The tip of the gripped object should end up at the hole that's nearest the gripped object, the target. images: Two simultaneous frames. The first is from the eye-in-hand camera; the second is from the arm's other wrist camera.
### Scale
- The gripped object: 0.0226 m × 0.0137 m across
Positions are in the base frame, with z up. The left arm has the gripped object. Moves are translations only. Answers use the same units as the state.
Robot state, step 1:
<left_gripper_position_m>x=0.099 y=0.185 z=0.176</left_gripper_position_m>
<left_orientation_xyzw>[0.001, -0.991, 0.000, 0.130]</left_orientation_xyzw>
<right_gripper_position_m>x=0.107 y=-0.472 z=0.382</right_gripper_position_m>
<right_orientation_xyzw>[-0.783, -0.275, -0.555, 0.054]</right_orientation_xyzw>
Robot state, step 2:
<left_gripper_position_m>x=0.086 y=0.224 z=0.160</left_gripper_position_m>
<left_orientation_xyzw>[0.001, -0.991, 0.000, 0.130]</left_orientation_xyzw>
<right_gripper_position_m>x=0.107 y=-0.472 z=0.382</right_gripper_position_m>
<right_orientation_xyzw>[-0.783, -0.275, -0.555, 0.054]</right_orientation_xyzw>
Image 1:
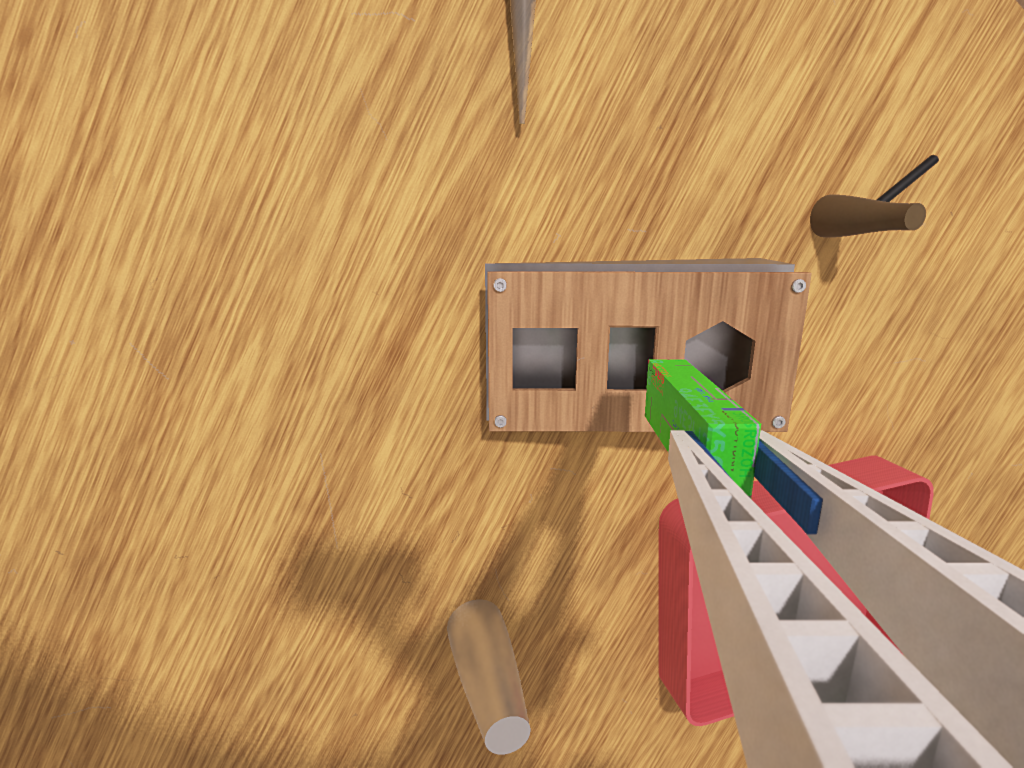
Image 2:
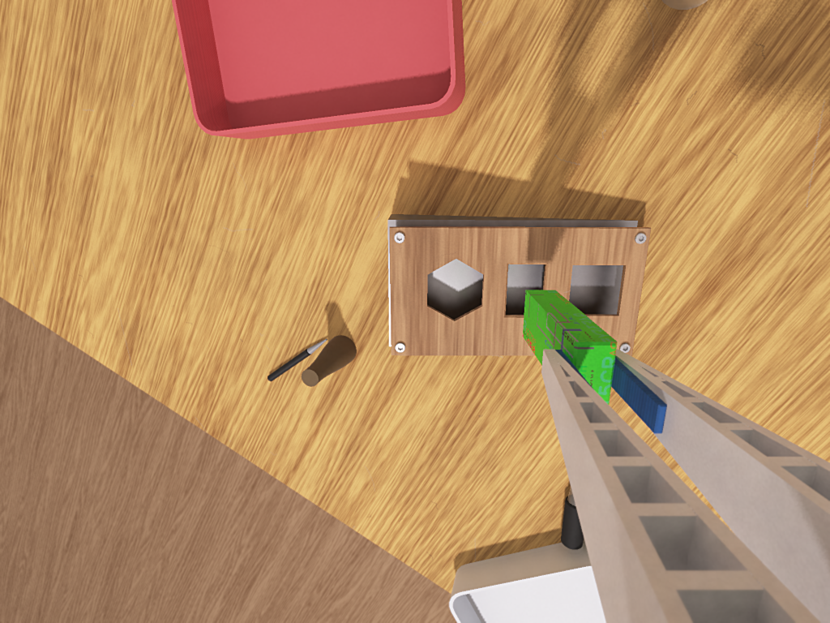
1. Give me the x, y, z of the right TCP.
x=0.107 y=-0.472 z=0.382
